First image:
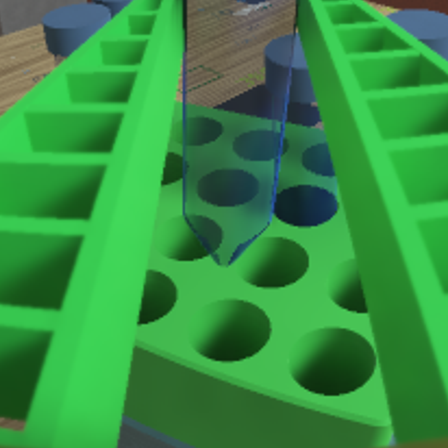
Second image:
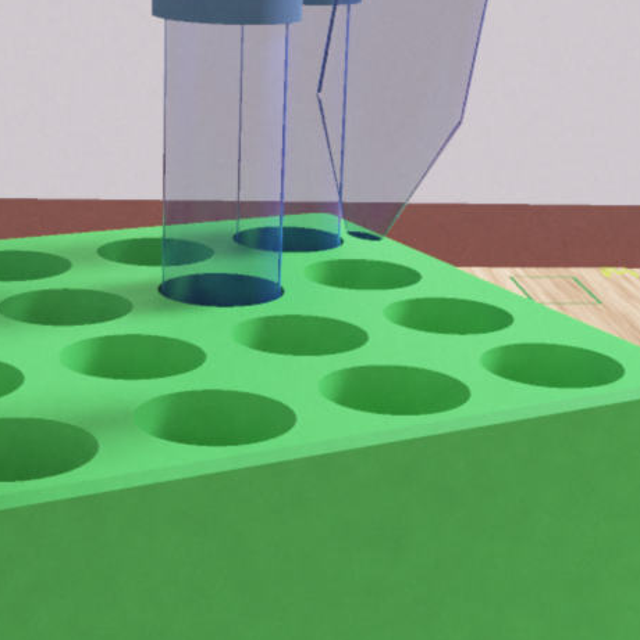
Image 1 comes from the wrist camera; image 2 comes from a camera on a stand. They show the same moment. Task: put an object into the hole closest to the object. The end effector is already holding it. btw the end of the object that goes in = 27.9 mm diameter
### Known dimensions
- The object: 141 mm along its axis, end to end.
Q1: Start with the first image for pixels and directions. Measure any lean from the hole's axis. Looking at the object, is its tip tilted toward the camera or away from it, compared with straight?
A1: away
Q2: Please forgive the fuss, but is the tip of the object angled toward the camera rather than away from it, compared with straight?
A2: No
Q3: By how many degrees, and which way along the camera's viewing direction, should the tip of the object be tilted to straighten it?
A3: 7° toward the camera
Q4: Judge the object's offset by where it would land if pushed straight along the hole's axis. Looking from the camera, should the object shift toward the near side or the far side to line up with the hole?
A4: Near side
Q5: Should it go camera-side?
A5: Yes.
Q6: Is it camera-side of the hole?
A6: No.
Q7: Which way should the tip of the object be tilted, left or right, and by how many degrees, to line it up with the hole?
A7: Right, 5 degrees
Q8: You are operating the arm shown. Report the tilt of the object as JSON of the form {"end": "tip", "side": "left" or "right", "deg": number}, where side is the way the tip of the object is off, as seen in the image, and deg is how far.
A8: {"end": "tip", "side": "left", "deg": 5}
